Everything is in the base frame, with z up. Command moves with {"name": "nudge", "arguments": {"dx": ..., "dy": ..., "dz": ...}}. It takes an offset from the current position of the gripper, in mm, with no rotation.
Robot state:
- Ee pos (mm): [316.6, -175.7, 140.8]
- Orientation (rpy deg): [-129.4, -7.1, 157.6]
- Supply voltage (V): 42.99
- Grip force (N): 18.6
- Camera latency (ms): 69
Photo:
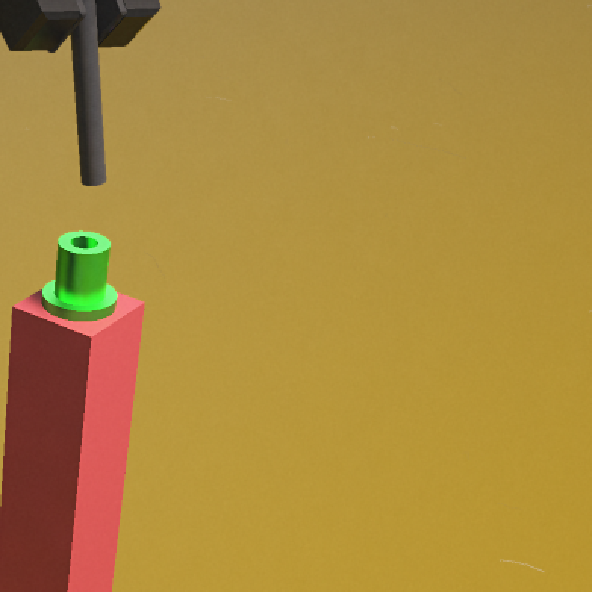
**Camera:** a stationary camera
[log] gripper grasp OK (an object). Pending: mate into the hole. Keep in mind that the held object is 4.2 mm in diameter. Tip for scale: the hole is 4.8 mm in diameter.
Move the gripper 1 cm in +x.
{"name": "nudge", "arguments": {"dx": 10.0, "dy": 0.0, "dz": 0.0}}
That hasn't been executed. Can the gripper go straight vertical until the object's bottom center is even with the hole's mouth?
{"name": "nudge", "arguments": {"dx": 0.0, "dy": 0.0, "dz": -12.1}}
